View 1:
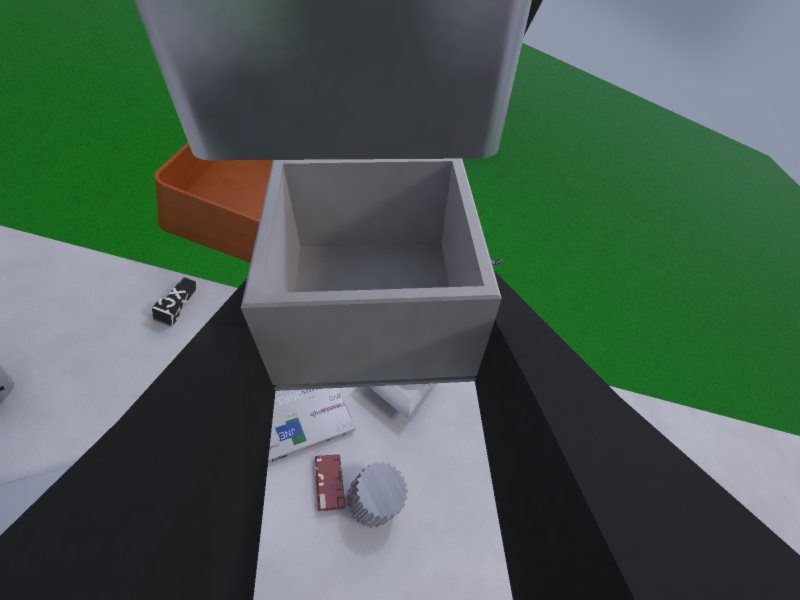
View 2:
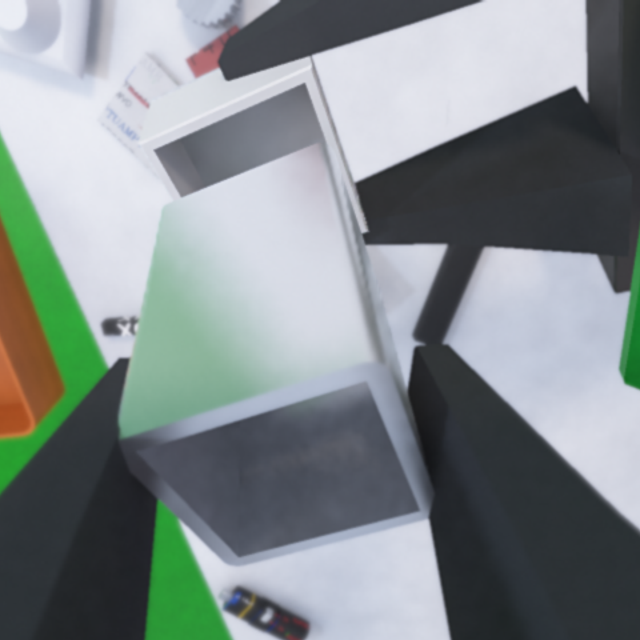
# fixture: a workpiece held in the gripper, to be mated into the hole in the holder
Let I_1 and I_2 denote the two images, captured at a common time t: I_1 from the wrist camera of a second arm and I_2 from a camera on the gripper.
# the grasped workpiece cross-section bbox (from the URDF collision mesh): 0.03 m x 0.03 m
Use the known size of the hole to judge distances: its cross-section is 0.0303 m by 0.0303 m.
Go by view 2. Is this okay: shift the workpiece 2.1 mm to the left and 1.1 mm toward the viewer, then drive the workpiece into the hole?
Yes. It's already straight, so go ahead.
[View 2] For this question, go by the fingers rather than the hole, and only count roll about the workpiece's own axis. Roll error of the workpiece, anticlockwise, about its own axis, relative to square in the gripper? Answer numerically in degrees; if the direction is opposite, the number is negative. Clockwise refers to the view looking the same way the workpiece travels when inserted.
19.8
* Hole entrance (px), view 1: (370, 216)
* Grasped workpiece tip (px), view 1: (350, 87)
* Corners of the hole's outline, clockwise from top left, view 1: (283, 163), (452, 161), (484, 286), (258, 293)
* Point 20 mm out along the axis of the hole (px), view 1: (366, 86)
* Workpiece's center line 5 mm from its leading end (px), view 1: (347, 40)
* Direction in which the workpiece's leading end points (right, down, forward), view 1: [-0.03, 0.64, 0.77]
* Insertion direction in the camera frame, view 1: [-0.03, 0.64, 0.77]
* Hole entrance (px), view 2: (261, 191)
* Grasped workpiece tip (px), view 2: (276, 251)
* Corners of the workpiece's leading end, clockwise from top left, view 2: (155, 208), (329, 138), (380, 289), (234, 338)
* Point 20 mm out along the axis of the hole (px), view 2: (263, 244)
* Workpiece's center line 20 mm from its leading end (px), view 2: (280, 323)
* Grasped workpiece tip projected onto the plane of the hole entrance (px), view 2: (272, 196)
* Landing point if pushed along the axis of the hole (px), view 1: (359, 223)
